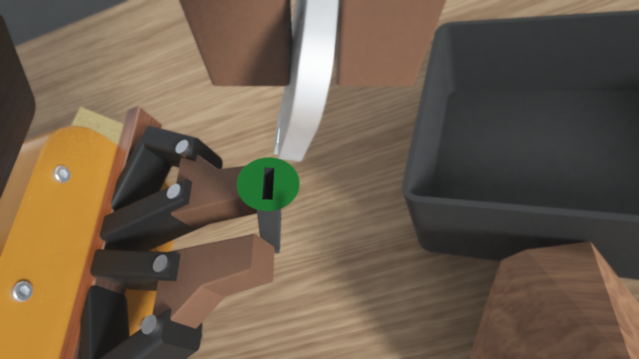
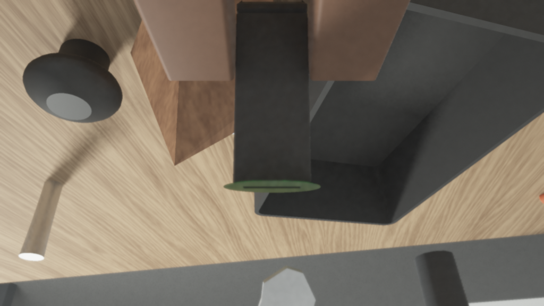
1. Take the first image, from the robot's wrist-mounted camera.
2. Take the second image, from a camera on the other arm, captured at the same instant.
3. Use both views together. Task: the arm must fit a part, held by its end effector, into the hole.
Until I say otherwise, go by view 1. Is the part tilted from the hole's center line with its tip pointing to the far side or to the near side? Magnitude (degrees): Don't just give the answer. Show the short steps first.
If it were straight, the part would be seen about 36° from end-on
It's seen about 19° from end-on
Its back end leans 36 - 19 = 17° to the near side, so its tip points to the far side
So: 17 deg to the far side

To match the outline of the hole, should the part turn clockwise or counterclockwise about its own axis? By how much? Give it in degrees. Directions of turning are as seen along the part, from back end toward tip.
3 deg counterclockwise

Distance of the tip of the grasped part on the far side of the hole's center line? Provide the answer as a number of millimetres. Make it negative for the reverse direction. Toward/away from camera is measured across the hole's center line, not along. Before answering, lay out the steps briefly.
View 1: tip at (279, 141), hole at (268, 183)
View 2: tip at (294, 269), hole at (272, 187)
Let g be the gap along the axis, d the offset away from view 1's camera, and s the offset to the right in view 1
s ≈ 2.7 mm
In view 1 it looks 8.4 mm out along the axis: 0.51 g + 0.86 d - 0.02 s = 8.4
In view 2 it looks 11.8 mm out along the axis: 0.99 g - 0.01 d + 0.12 s = 11.8
Solving: g = 11.6 mm, d = 2.9 mm
So: +2.9

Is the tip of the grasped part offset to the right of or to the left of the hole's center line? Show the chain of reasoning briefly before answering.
Tip at (279, 141), hole at (268, 183)
Gap along the axis ≈ 11.6 mm
Pushed straight in, it lands at (279, 171)
Its miss has a component of 12.0 px right
Scale that way ≈ 4.48 px/mm
Offset = 12.0 / 4.48 = 2.7 mm
So: right

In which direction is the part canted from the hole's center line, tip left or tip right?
left

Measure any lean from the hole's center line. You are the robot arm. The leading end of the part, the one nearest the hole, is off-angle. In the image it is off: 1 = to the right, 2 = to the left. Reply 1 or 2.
2
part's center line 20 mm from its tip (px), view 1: (290, 103)
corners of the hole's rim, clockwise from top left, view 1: (264, 167), (274, 167), (272, 199), (262, 199)
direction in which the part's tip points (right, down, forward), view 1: [-0.17, 0.23, 0.96]
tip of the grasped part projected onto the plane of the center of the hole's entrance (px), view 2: (293, 189)

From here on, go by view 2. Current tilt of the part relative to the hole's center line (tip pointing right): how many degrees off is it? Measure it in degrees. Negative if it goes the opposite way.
+18

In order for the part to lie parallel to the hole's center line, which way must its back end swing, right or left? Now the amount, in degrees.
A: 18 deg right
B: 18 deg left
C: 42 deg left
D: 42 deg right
A
